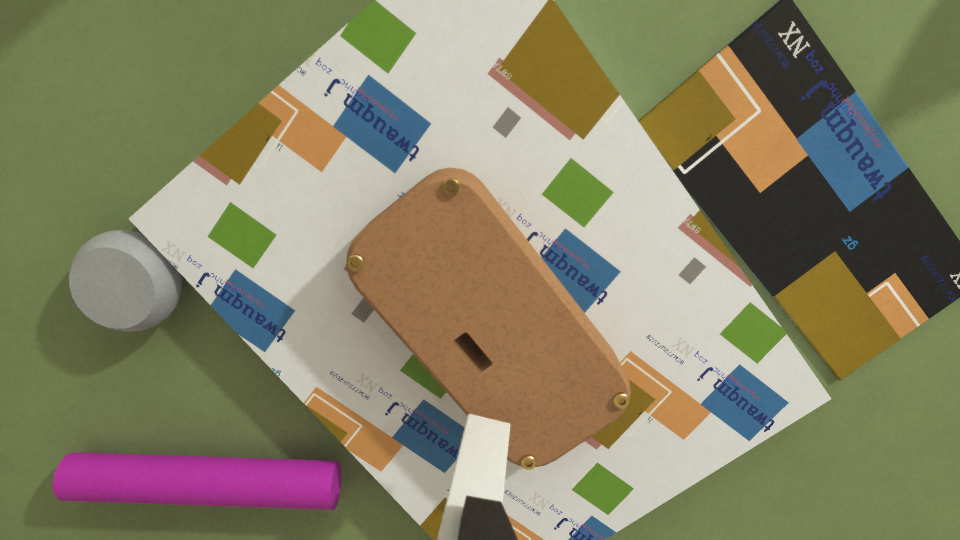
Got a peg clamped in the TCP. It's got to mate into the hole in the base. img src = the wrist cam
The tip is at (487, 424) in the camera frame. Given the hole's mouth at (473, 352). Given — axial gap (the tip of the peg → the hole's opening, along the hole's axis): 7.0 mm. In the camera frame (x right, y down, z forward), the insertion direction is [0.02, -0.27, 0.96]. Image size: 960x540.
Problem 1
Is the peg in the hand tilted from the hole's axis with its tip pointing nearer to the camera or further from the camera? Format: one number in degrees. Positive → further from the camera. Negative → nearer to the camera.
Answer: 1

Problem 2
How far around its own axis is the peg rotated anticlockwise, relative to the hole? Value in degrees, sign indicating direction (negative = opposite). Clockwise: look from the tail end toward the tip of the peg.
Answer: 40

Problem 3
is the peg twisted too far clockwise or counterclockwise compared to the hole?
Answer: counterclockwise

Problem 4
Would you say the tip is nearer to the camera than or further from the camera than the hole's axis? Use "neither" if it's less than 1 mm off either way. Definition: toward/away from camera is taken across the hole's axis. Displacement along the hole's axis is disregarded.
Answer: Further

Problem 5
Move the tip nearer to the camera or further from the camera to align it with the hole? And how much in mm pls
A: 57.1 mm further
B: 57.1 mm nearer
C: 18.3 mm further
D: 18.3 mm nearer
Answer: D

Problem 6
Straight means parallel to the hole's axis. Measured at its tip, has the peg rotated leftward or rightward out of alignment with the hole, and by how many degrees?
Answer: Rightward, 5°

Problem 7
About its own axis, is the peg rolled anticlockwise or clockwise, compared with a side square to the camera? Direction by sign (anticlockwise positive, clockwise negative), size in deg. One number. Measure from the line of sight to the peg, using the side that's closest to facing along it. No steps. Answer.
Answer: -3

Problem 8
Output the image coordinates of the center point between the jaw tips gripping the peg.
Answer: (476, 525)

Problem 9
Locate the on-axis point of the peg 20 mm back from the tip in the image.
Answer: (480, 465)

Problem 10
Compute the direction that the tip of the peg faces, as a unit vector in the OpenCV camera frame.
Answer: [0.10, -0.25, 0.96]

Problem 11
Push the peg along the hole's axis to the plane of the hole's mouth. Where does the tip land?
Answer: (487, 412)

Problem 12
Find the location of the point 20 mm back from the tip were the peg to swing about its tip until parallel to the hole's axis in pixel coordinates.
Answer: (488, 467)

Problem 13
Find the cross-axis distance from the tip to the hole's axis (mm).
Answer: 18.8
